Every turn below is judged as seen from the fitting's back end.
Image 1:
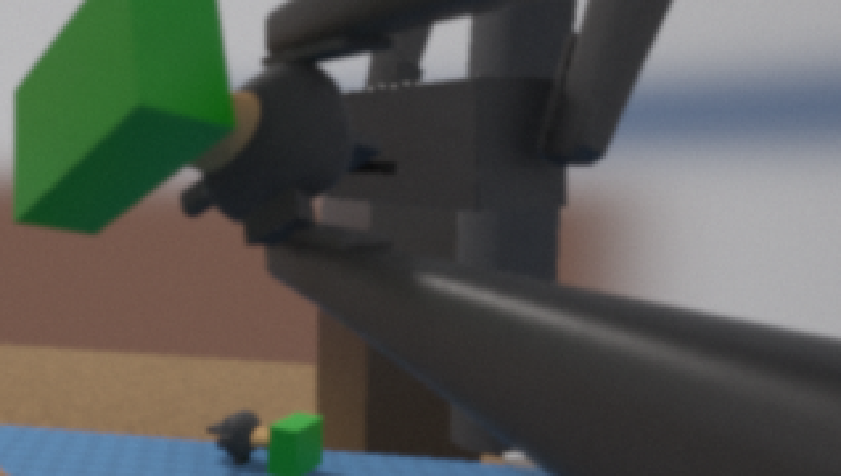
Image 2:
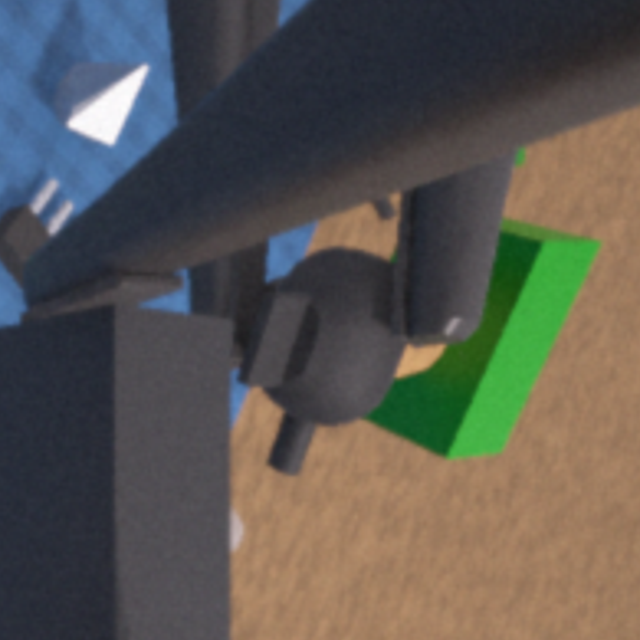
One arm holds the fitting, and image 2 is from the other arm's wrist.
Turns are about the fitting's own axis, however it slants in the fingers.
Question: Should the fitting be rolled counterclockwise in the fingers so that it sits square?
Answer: No
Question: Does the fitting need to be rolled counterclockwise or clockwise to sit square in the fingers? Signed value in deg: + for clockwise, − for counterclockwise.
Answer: 26.5
